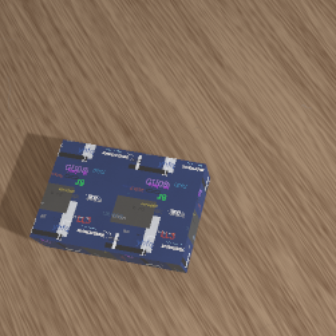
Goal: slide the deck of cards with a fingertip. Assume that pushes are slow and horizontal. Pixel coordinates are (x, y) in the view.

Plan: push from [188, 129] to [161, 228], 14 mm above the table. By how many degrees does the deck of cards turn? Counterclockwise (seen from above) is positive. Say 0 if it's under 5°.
-46
